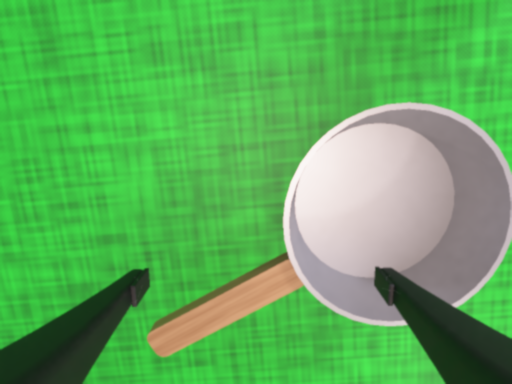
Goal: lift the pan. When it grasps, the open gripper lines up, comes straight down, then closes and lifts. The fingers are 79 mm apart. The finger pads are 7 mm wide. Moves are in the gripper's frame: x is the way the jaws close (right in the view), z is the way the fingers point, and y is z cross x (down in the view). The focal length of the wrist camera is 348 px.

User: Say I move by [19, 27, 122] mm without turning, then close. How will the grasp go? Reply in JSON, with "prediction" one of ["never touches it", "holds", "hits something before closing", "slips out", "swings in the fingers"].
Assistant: {"prediction": "swings in the fingers"}
